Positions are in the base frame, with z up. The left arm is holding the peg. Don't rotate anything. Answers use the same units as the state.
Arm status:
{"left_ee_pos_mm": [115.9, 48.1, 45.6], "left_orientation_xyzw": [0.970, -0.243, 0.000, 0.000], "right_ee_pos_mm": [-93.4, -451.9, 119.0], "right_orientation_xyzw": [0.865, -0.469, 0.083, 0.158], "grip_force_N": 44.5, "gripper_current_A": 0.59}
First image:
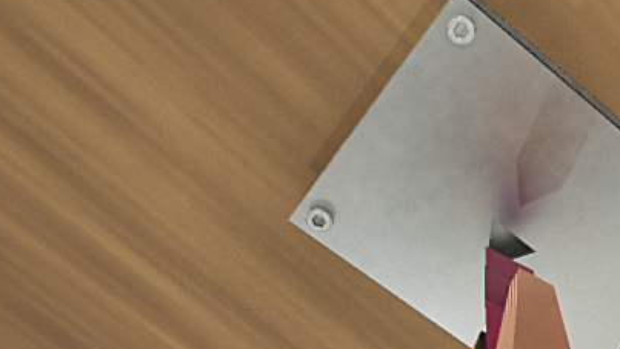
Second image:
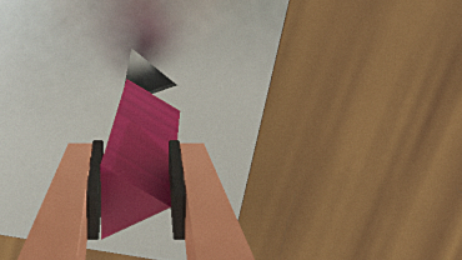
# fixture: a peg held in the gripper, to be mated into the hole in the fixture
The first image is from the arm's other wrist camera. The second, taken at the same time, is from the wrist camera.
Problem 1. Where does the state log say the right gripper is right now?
[-93.4, -451.9, 119.0]
